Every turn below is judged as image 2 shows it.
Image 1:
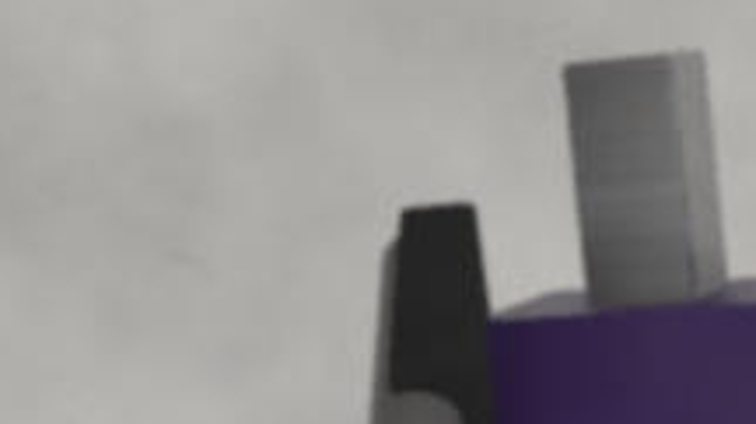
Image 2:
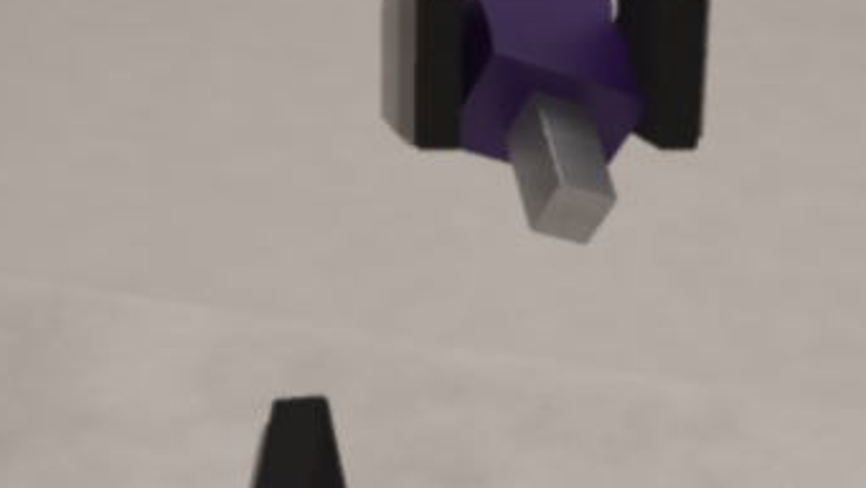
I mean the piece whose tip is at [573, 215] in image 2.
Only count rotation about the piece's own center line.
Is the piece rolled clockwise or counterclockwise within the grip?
clockwise

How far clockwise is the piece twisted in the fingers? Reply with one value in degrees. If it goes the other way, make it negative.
20
